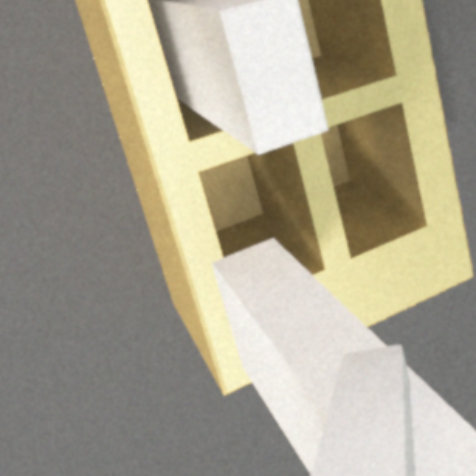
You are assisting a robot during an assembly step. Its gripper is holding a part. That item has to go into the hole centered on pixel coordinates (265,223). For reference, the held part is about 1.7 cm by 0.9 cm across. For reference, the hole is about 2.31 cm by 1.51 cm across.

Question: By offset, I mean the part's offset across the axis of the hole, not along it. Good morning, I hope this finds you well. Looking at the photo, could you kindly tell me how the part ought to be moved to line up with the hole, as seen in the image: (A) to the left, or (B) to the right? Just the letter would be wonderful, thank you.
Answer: B
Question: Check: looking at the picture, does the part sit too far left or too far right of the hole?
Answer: Too far left
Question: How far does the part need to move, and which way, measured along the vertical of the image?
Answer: 7.9 mm toward the top
